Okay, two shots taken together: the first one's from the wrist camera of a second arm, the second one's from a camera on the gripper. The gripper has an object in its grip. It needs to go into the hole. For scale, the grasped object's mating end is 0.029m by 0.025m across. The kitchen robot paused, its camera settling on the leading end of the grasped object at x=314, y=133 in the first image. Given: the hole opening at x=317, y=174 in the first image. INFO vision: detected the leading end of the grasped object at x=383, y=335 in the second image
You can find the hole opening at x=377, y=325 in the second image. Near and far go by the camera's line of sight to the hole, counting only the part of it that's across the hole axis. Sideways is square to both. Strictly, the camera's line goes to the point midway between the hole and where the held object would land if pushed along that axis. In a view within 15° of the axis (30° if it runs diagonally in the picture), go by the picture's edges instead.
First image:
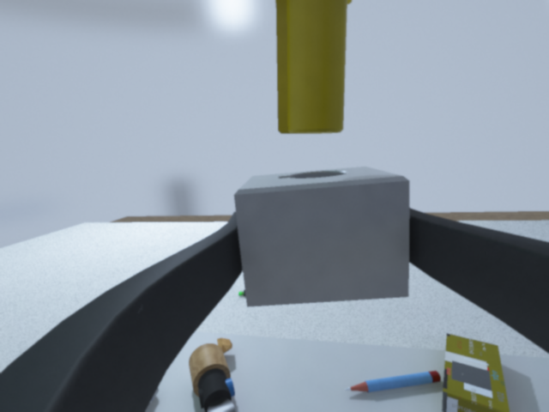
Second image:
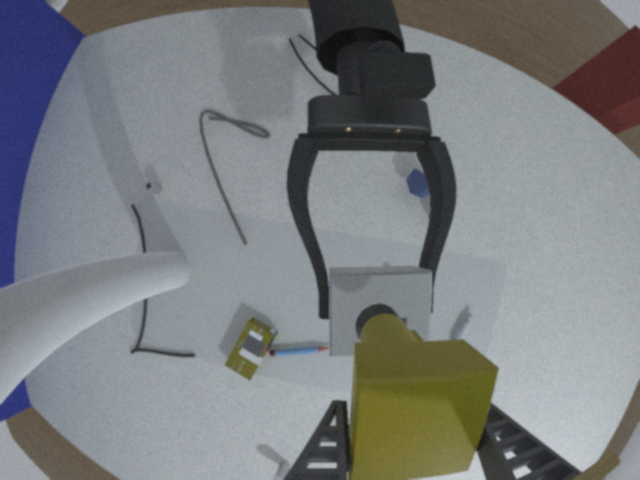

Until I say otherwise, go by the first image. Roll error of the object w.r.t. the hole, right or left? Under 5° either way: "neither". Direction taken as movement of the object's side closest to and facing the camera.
neither

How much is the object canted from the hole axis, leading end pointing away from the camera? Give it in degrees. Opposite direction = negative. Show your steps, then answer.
Leading end at x=314, y=133
50 mm back along its center line: x=316, y=8
If it were straight, that would be at x=307, y=9
The difference has a component of 0.0 px away from the camera
At about 1.09 px/mm, that's 0.0 / 1.09 = 0.0 mm
Its rear end leans asin(0.0 / 50) = 0° that way
Final answer: 0

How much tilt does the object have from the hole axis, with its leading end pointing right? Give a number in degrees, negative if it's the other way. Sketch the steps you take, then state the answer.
Leading end at x=314, y=133
50 mm back along its center line: x=316, y=8
If it were straight, that would be at x=307, y=9
The difference has a component of 8.5 px right
At about 2.46 px/mm, that's 8.5 / 2.46 = 3.5 mm
Its rear end leans asin(3.5 / 50) = 4° that way, so its leading end points left
Final answer: -4
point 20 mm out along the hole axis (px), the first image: x=314, y=129
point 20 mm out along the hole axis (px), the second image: x=384, y=336
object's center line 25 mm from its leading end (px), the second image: x=390, y=353
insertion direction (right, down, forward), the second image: [0.03, 0.02, 1.00]
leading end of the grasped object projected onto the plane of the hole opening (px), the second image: x=377, y=325
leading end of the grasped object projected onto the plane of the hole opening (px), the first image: x=317, y=174

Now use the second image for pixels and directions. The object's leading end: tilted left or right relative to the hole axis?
right

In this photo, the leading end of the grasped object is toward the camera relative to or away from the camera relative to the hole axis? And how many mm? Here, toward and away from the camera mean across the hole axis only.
0.2 mm away

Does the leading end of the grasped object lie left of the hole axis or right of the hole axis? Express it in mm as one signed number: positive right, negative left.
-0.1
